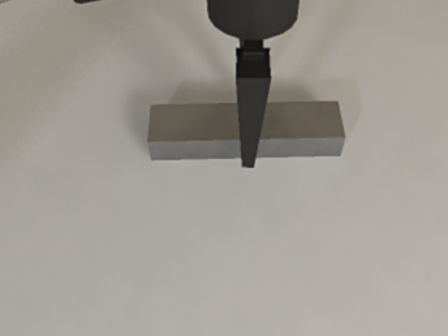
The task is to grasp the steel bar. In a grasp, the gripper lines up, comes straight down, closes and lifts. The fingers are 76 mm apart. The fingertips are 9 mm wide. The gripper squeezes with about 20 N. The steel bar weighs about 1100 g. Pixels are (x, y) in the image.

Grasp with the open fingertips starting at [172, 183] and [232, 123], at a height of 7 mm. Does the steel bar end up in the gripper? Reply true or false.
false
